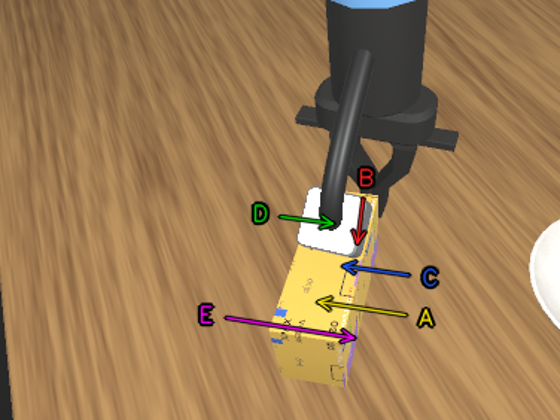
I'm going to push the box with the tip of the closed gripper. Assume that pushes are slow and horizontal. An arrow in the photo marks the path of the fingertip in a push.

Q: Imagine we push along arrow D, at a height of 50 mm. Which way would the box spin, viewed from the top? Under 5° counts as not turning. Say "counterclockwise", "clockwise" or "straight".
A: clockwise
